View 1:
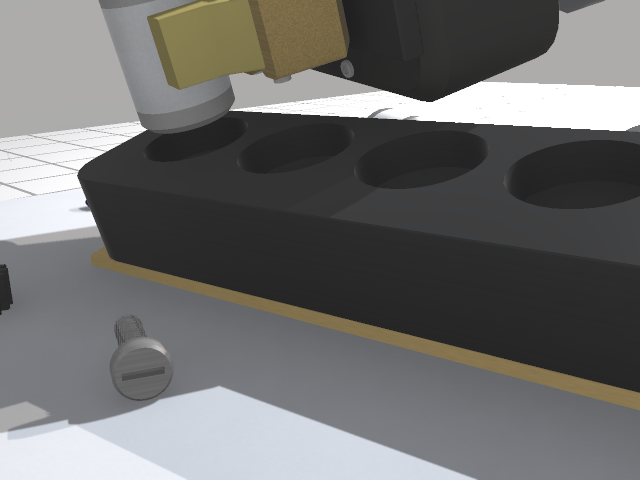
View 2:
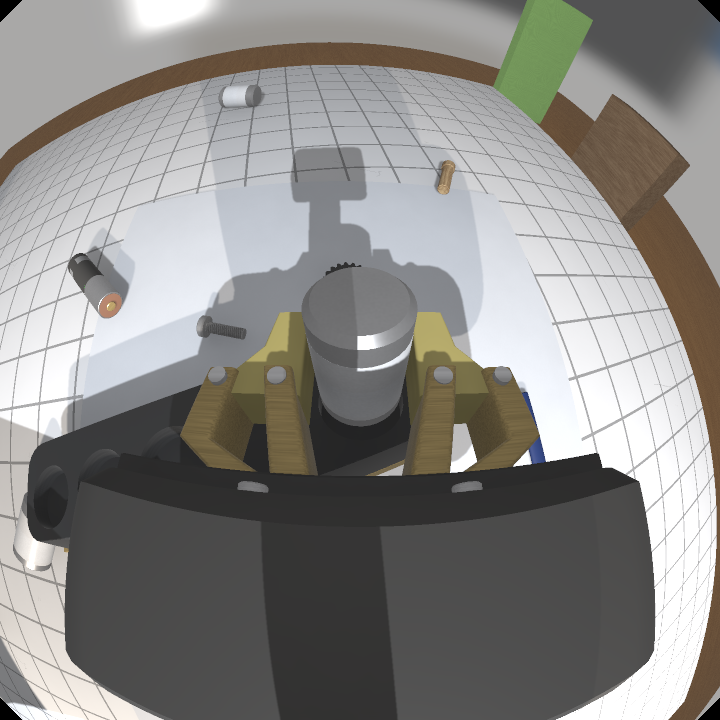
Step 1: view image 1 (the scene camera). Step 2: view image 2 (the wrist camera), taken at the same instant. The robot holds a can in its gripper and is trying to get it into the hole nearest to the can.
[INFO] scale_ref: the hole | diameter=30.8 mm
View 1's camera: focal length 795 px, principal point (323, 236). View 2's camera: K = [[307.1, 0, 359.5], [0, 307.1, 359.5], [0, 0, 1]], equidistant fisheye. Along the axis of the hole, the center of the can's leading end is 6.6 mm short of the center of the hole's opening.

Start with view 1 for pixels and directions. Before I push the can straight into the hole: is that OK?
Yes. It's lined up and straight, so push it straight in.
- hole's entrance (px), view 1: (195, 138)
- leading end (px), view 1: (190, 116)
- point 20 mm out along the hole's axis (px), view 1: (174, 71)
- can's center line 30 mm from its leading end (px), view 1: (157, 11)
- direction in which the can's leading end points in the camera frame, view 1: [0.21, 0.86, 0.46]
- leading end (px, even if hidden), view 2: (360, 392)
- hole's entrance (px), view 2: (360, 400)
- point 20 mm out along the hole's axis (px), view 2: (360, 369)
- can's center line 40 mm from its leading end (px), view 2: (359, 308)
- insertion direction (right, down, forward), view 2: [0.00, 0.58, 0.82]
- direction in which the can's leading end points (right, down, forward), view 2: [0.01, 0.58, 0.82]
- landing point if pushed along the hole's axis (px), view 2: (360, 400)
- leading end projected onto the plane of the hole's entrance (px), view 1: (196, 138)
